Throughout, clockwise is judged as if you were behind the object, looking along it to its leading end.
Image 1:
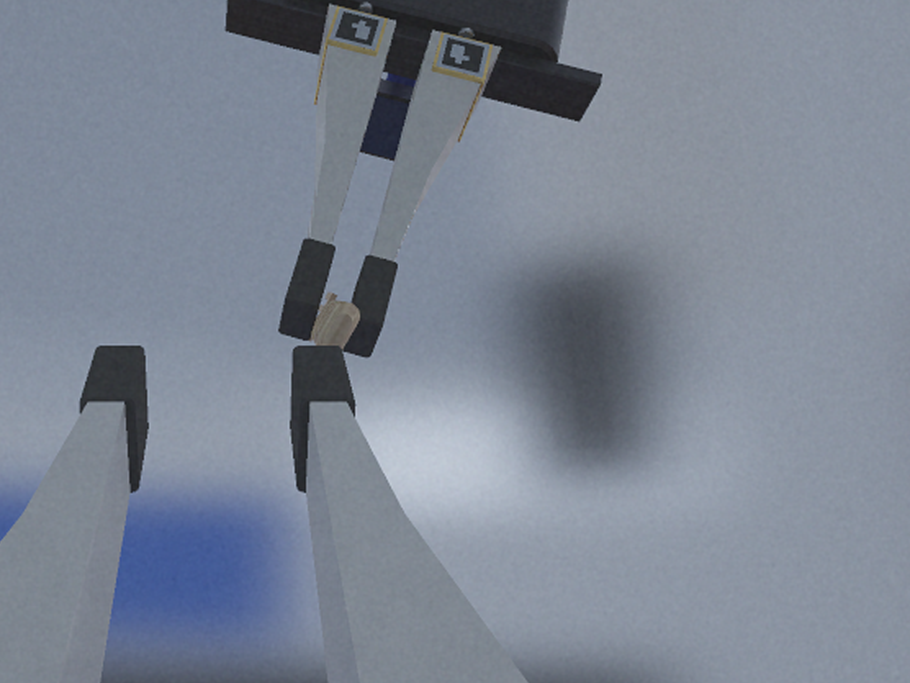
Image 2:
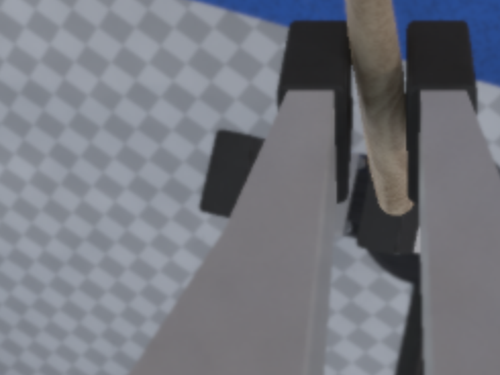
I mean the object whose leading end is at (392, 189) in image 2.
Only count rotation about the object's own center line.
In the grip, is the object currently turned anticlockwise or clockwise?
Anticlockwise
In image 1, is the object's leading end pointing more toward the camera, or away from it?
Toward
